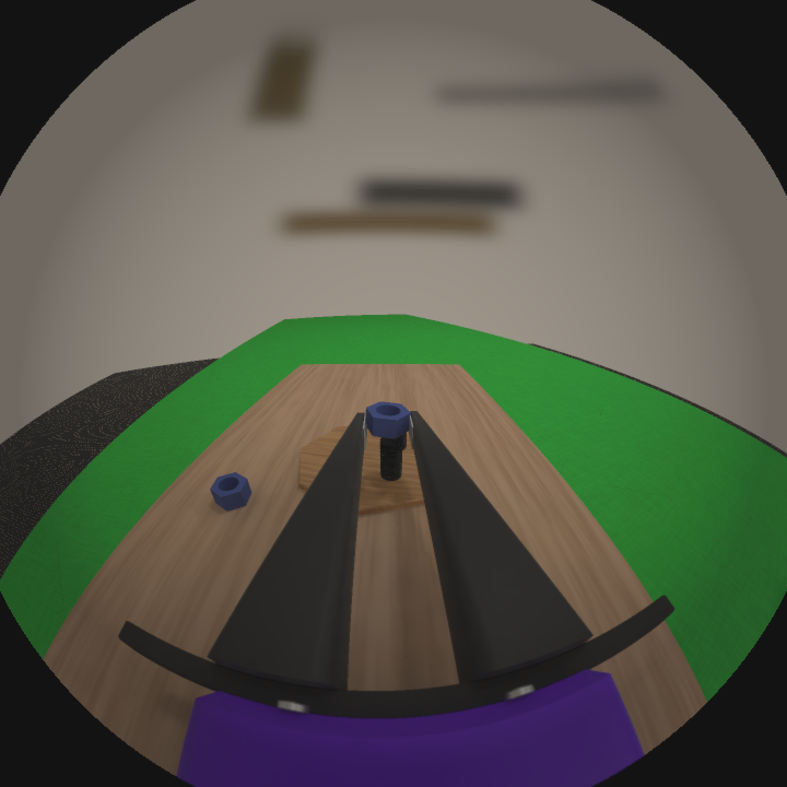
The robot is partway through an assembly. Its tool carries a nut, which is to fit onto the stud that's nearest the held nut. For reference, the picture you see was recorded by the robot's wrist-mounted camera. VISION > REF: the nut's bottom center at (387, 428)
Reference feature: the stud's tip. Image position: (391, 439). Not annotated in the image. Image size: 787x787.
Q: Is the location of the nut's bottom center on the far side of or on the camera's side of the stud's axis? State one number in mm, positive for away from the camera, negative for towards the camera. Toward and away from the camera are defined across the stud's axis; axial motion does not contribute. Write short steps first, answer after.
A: Bottom at (387, 428), stud at (391, 439)
Gap along the axis ≈ 6.2 mm
Pushed straight on, it lands at (387, 439)
Its miss has a component of 0.2 px towards the camera
Scale that way ≈ 0.95 px/mm
Offset = 0.2 / 0.95 = 0.2 mm
Final answer: -0.2
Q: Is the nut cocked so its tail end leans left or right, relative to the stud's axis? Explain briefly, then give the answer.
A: Bottom at (387, 428)
10 mm back along its center line: (388, 410)
If it were straight, that would be at (386, 410)
The difference has a component of 1.3 px right
At about 2.05 px/mm, that's 1.3 / 2.05 = 0.6 mm
Its tail end leans asin(0.6 / 10) = 3° that way, so its bottom points left
Final answer: Right
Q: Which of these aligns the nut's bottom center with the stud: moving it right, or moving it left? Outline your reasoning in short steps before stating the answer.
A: Bottom at (387, 428), stud at (391, 439)
Gap along the axis ≈ 6.2 mm
Pushed straight on, it lands at (387, 439)
Its miss has a component of 4.2 px left
Scale that way ≈ 1.95 px/mm
Offset = 4.2 / 1.95 = 2.2 mm
Final answer: Right
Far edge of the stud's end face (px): (391, 433)
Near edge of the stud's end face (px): (391, 444)
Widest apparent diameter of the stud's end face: 22 px
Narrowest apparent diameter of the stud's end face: 11 px
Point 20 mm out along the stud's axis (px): (391, 402)
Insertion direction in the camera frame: [-0.01, 0.94, 0.34]
